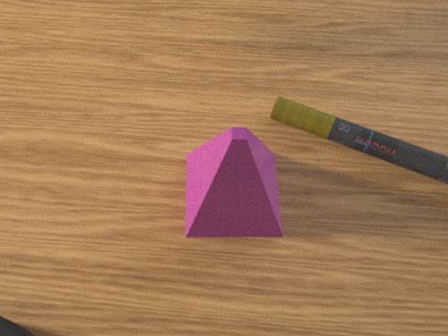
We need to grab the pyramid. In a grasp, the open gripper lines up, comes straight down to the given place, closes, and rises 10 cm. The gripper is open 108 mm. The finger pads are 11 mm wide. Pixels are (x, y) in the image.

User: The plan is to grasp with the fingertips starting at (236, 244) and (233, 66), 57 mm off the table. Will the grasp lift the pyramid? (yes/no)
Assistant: yes
